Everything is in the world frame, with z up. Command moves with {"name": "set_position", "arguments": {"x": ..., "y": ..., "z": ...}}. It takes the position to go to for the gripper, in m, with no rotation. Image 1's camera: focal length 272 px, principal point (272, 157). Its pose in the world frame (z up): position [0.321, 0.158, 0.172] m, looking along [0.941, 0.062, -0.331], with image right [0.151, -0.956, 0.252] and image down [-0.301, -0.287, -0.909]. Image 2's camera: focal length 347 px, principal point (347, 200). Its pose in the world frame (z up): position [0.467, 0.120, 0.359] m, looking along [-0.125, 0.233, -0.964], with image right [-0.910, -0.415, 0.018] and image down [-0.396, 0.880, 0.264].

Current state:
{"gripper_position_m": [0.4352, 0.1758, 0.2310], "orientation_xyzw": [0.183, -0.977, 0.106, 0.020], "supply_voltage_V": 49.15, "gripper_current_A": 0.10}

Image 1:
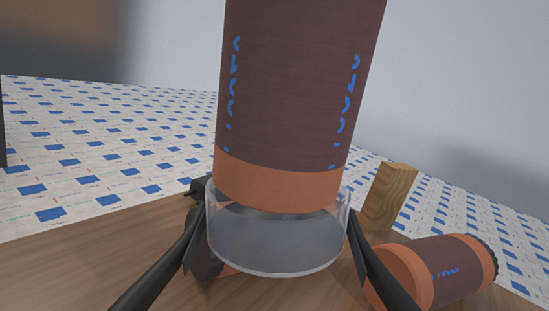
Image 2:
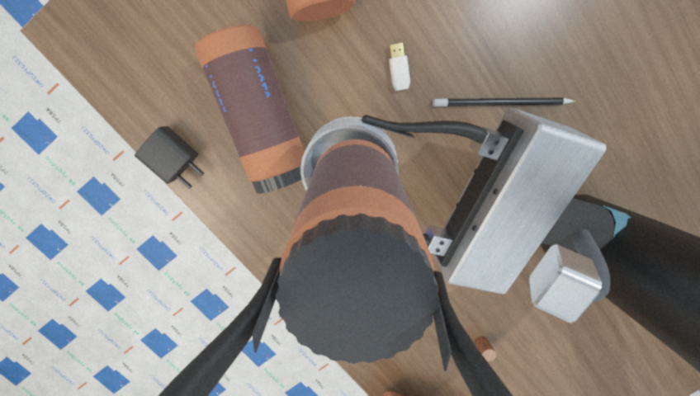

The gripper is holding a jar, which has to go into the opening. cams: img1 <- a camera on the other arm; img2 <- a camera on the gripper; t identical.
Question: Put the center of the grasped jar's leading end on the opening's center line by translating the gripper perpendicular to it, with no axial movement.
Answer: {"name": "set_position", "arguments": {"x": 0.4403, "y": 0.1748, "z": 0.2312}}
